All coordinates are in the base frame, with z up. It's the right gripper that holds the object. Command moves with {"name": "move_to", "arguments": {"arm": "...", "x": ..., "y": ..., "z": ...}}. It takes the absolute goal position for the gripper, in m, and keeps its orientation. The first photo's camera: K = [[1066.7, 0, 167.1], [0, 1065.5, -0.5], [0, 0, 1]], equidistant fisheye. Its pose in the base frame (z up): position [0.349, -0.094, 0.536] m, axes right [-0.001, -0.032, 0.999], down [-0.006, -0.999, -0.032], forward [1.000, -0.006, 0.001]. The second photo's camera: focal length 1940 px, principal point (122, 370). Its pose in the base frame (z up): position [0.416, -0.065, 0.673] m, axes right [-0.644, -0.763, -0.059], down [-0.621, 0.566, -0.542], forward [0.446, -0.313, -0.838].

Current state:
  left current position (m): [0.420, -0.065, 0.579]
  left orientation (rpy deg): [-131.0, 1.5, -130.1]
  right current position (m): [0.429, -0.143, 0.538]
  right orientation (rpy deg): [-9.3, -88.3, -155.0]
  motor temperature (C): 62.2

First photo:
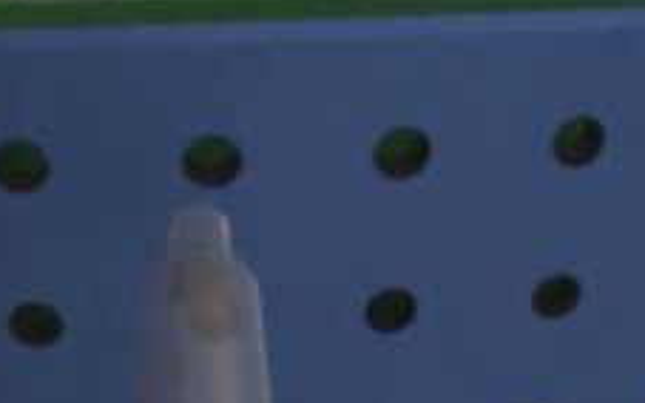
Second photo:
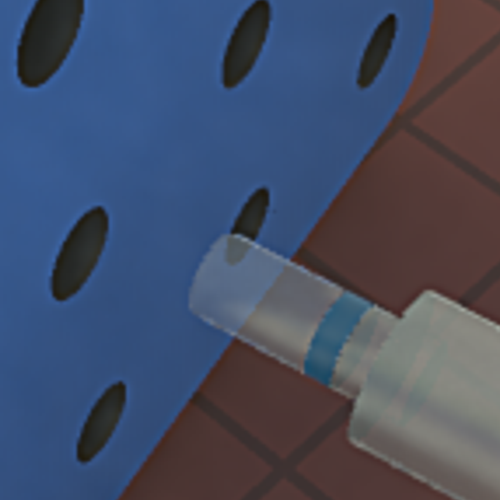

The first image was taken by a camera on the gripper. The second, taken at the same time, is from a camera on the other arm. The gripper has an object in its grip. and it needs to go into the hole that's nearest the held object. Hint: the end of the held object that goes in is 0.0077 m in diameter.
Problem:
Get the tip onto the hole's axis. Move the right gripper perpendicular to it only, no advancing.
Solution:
{"name": "move_to", "arguments": {"arm": "right", "x": 0.427, "y": -0.138, "z": 0.540}}
